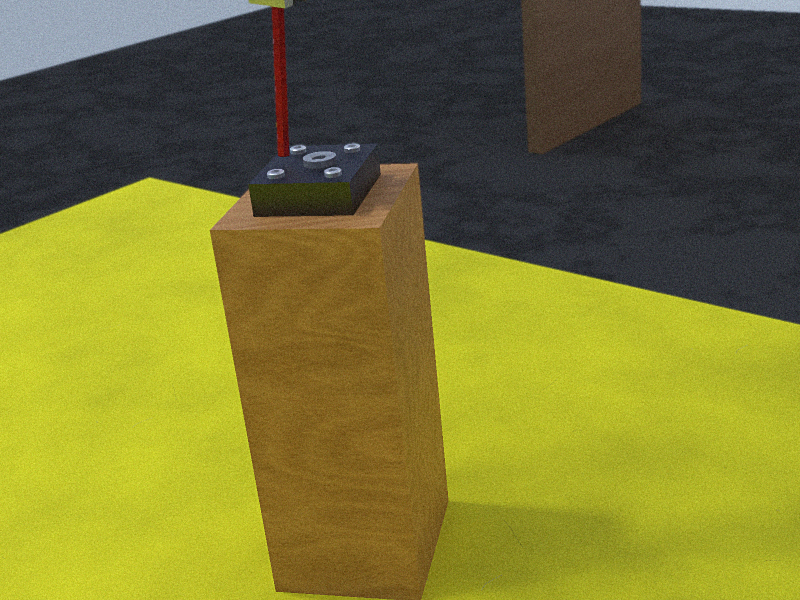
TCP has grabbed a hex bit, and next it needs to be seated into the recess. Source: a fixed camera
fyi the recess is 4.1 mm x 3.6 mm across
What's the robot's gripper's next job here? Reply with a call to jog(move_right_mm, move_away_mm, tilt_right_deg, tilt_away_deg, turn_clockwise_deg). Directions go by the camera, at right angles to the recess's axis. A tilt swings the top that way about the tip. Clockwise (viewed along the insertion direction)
jog(8.9, -3.5, -6, -3, -10)
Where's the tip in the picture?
[283, 155]
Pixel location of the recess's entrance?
[319, 156]
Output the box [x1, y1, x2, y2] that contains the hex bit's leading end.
[277, 154, 289, 157]
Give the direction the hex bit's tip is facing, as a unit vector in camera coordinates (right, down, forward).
[0.00, 0.93, 0.37]
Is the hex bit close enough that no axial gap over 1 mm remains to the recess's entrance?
Yes
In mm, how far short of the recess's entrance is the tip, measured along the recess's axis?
0.3 mm
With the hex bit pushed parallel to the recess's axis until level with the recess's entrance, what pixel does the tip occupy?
[283, 157]
